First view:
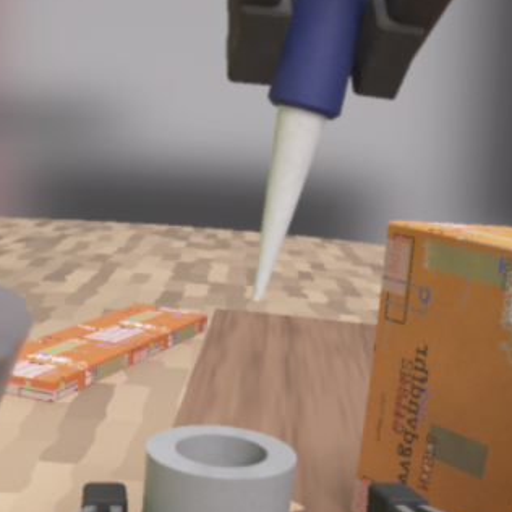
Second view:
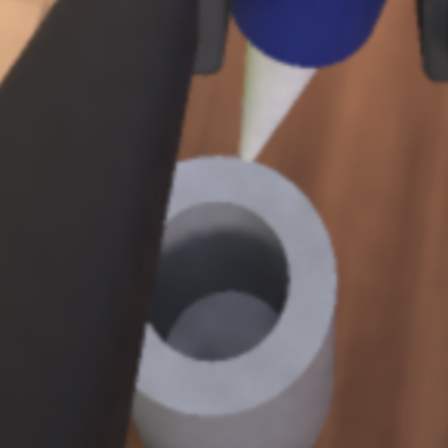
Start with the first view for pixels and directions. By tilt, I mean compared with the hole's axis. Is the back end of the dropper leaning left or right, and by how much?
Right, 9°

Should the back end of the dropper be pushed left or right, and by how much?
Left, 9°

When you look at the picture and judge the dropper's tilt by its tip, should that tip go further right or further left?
The tip should go further right.

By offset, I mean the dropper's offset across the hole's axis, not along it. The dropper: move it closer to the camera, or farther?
Closer

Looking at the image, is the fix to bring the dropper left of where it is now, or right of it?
The fix is to bring it left.

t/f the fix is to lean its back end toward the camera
true

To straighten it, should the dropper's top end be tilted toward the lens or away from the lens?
Toward the lens, 2 degrees.

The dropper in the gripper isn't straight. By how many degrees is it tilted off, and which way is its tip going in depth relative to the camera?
2°, tip toward the camera
